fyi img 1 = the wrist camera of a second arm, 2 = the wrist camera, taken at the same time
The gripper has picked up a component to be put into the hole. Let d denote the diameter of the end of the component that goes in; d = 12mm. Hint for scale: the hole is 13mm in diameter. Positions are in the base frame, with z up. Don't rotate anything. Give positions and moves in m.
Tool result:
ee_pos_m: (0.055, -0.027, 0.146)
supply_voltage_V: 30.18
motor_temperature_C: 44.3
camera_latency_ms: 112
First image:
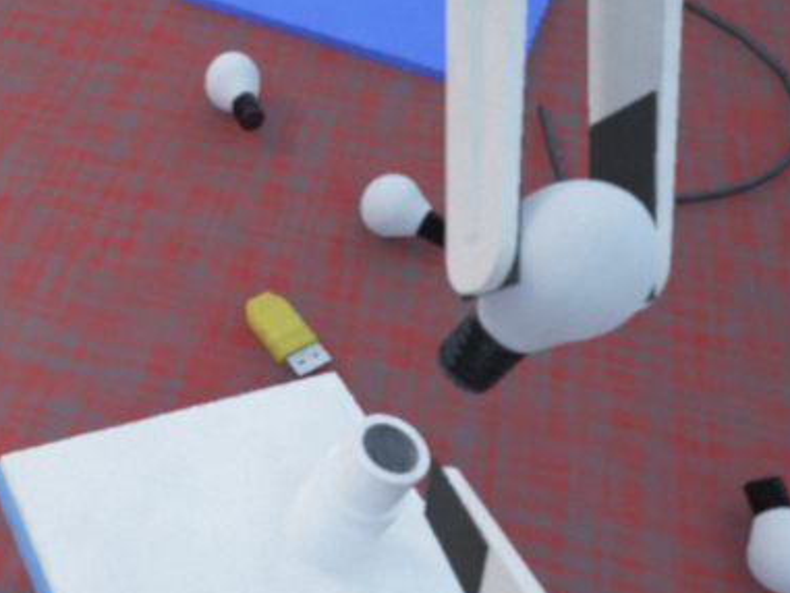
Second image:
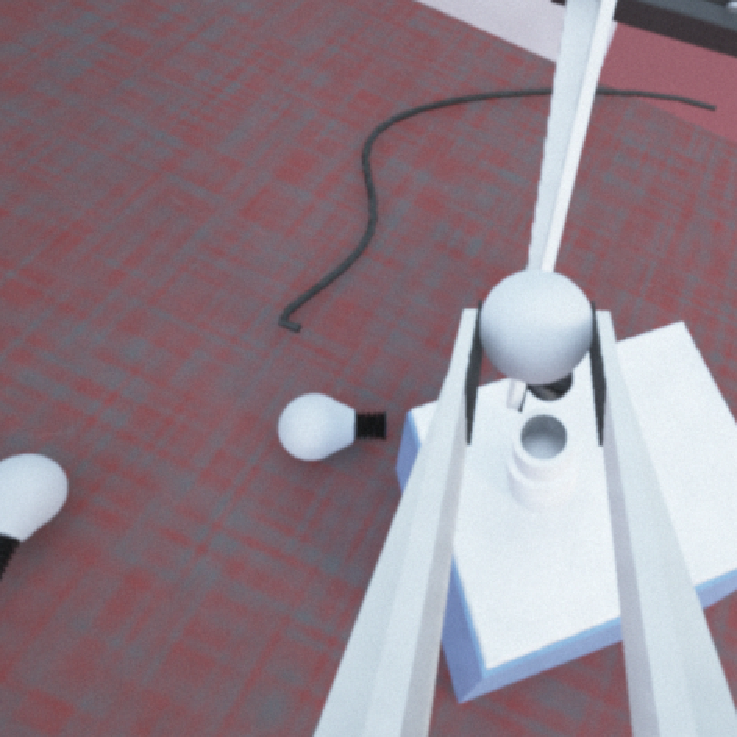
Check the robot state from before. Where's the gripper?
(0.055, -0.027, 0.146)

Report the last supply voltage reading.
30.18 V

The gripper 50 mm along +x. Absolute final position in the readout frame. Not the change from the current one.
(0.105, -0.027, 0.146)
